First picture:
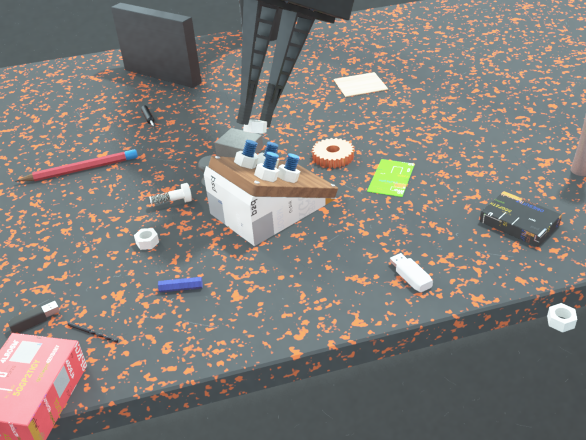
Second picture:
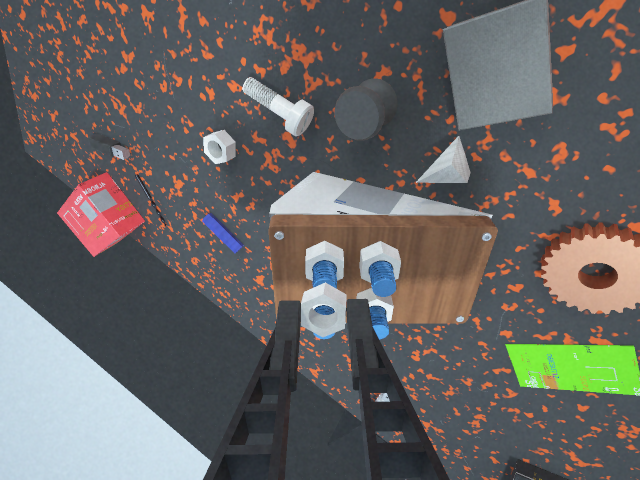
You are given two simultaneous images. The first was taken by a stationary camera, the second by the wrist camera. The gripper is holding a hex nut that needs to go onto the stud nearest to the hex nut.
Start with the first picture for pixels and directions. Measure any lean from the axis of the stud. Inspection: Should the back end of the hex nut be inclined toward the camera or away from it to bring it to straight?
The back end should be inclined 5° toward the camera.

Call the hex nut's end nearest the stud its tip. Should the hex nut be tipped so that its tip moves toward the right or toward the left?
Its tip should move toward the left.

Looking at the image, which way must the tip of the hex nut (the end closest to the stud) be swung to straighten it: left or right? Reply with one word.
left

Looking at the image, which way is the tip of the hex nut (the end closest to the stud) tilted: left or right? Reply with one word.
right
